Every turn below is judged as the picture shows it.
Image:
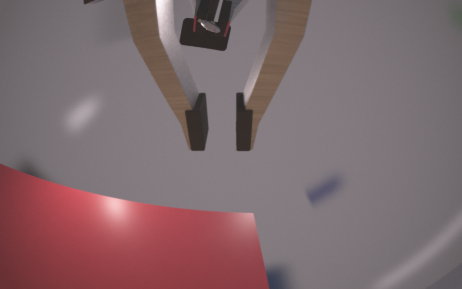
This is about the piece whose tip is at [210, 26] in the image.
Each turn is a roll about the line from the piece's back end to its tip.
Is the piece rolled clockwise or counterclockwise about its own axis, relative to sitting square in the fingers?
Clockwise
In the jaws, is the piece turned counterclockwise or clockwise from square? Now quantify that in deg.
20 degrees clockwise
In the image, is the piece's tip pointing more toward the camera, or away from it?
Toward
